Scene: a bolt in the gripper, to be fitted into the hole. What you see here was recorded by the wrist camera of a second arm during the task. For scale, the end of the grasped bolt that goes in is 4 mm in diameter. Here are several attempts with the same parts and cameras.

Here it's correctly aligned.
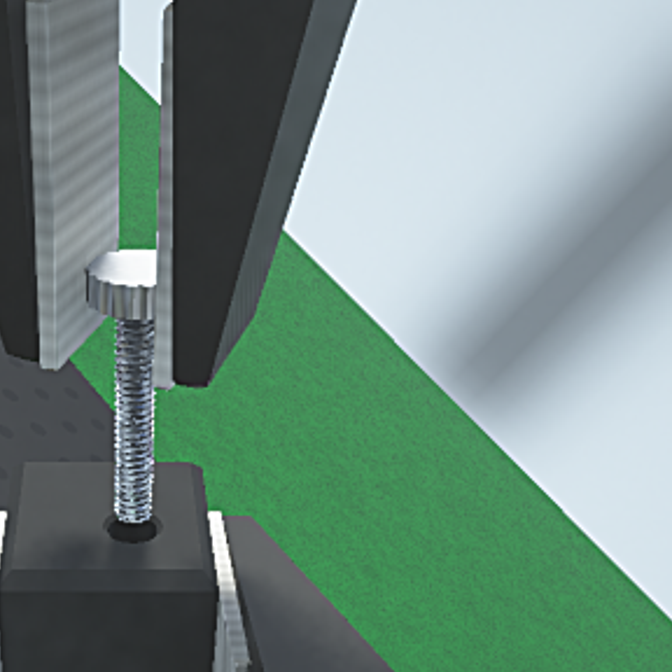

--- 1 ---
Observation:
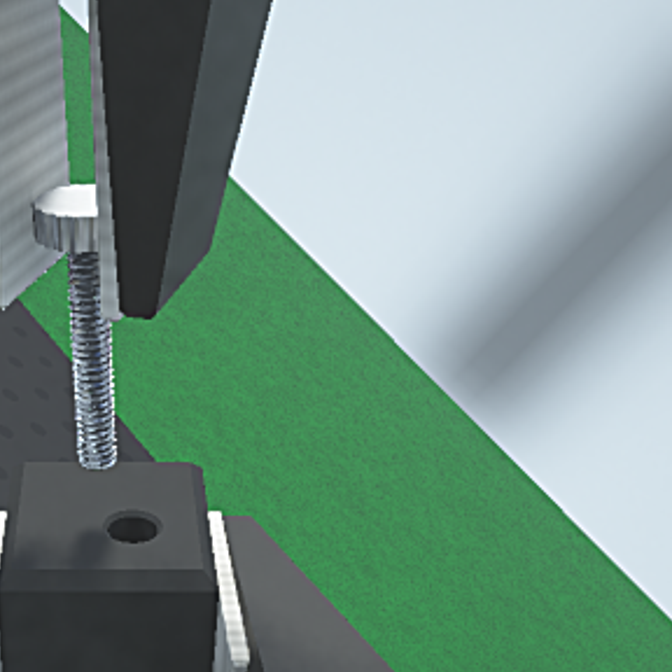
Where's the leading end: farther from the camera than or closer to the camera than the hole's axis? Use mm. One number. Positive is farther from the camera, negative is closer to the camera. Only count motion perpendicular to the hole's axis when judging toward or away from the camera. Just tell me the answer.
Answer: +1

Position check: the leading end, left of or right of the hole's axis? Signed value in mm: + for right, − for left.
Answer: -4

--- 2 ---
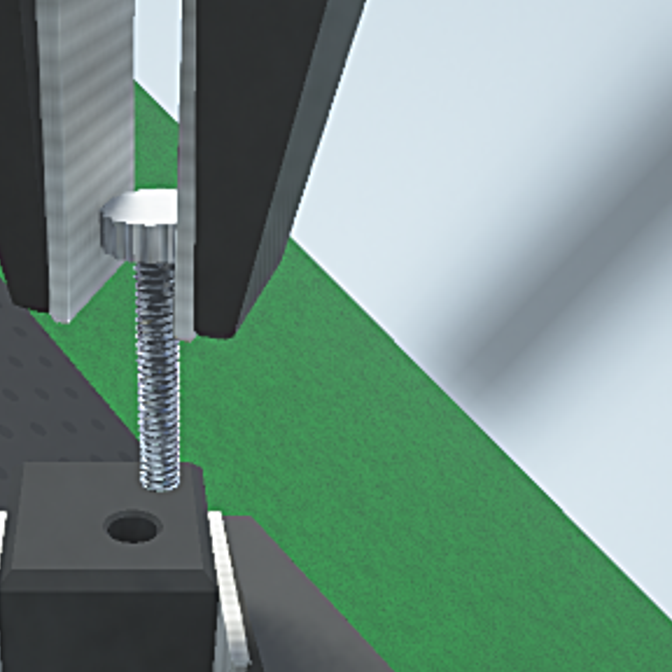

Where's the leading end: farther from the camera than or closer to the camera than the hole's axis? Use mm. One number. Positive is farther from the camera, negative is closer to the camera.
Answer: -5

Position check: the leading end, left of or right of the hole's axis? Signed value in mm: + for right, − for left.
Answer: +3

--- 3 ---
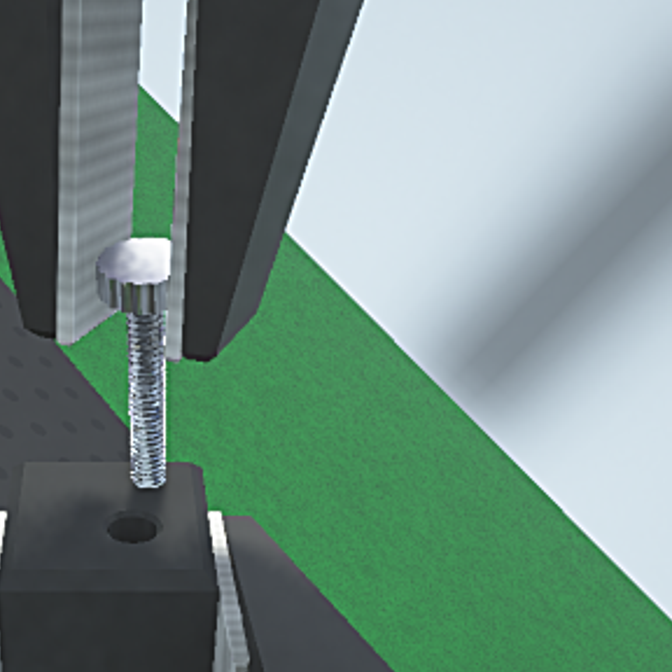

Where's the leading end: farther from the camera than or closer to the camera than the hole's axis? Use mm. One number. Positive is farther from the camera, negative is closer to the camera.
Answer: +9

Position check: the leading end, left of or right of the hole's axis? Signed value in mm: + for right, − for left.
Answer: +2

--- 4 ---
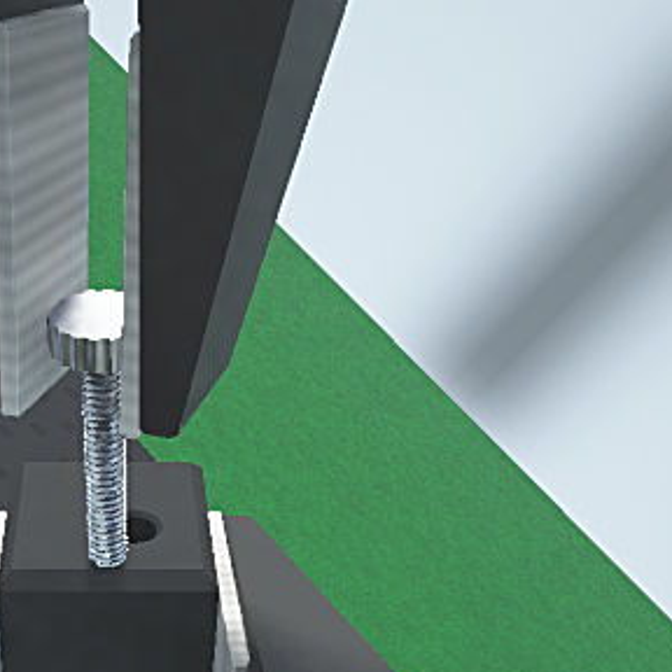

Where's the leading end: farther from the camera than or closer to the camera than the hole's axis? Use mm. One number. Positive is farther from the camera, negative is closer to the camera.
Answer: -6

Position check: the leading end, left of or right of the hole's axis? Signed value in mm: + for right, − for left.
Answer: -3

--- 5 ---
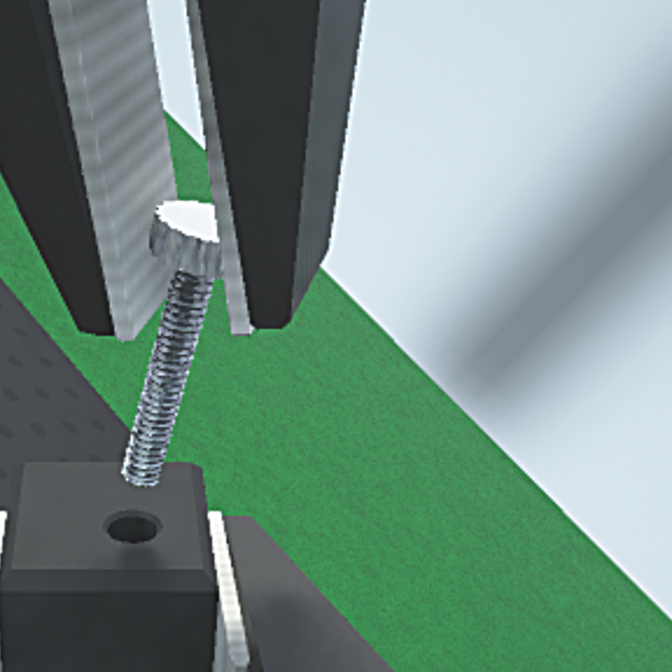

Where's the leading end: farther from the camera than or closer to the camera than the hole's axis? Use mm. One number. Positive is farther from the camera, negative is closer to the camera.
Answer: -1

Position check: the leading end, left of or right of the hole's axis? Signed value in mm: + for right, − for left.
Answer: +1

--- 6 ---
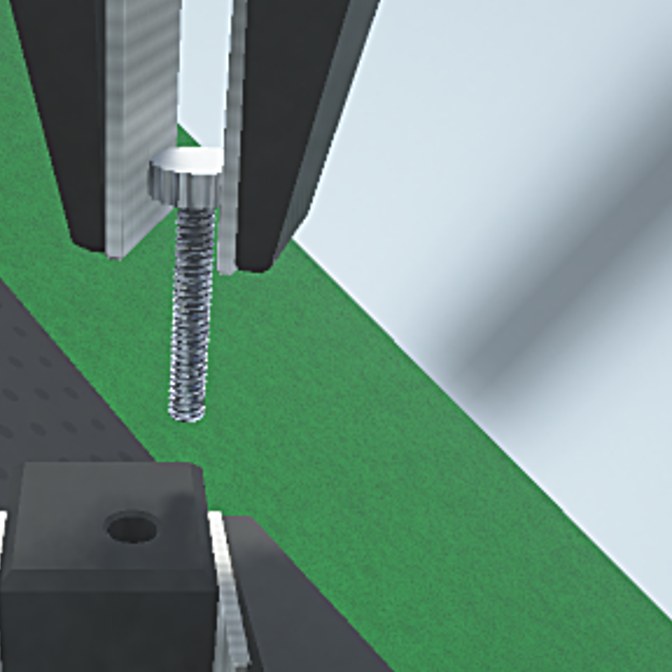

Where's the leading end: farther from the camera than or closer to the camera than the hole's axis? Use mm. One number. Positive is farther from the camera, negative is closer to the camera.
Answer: +10

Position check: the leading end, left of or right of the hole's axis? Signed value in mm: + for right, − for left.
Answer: +5

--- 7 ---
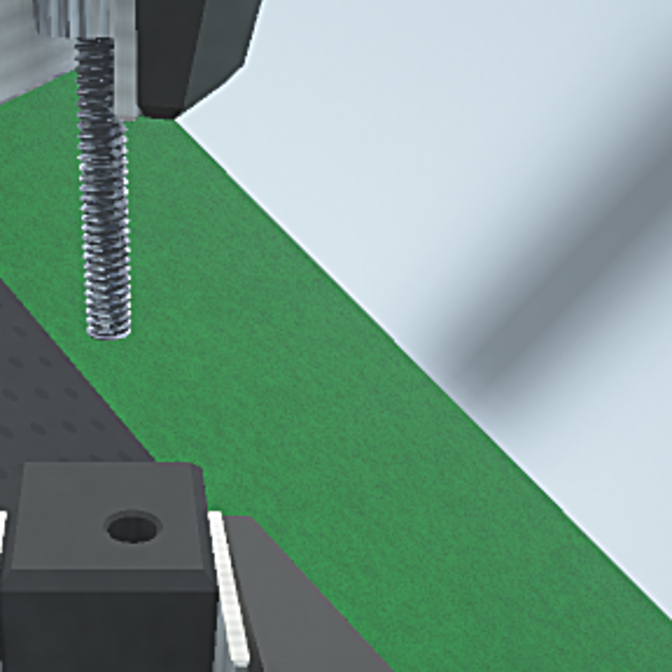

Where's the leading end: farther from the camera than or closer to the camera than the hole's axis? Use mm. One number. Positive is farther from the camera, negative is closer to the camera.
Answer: -8

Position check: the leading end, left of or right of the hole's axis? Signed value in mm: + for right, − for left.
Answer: -2
